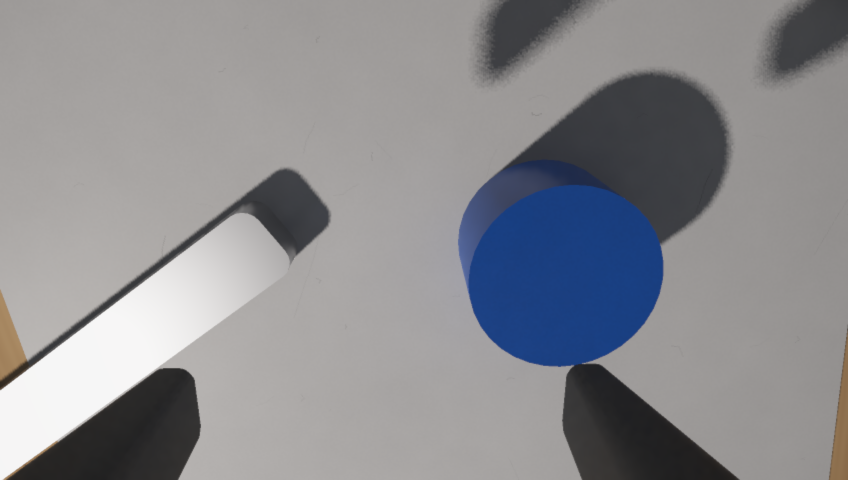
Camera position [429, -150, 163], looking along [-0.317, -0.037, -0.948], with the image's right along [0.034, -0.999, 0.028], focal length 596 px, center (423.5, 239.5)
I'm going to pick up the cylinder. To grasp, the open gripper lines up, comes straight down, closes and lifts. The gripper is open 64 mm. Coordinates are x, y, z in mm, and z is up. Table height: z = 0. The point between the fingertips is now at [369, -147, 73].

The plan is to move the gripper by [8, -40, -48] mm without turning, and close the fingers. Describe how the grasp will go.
It's held firmly, and lifts cleanly.

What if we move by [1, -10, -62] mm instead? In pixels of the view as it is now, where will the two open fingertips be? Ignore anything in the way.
[310, 271] and [544, 269]
